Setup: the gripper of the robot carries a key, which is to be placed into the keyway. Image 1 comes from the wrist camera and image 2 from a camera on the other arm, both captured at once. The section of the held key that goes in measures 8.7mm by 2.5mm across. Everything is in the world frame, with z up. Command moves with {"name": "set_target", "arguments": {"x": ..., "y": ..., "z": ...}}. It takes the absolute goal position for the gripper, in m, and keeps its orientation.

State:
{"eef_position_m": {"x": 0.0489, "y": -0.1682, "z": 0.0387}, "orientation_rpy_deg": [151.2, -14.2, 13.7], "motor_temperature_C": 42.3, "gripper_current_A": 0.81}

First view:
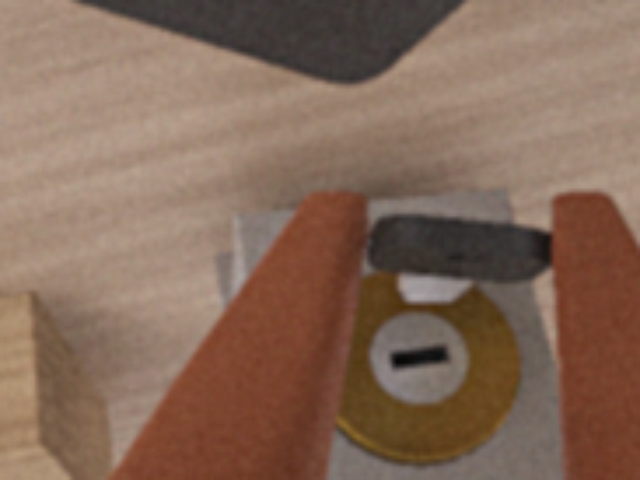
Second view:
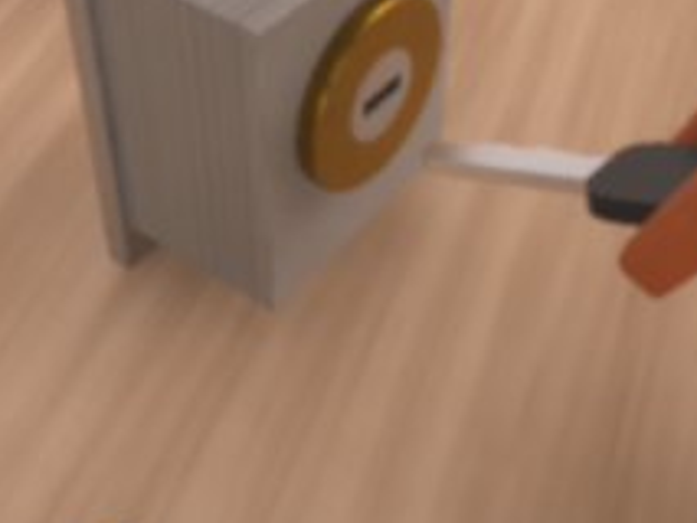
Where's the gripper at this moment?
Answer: {"x": 0.0489, "y": -0.1682, "z": 0.0387}

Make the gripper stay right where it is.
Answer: {"name": "set_target", "arguments": {"x": 0.0489, "y": -0.1682, "z": 0.0387}}
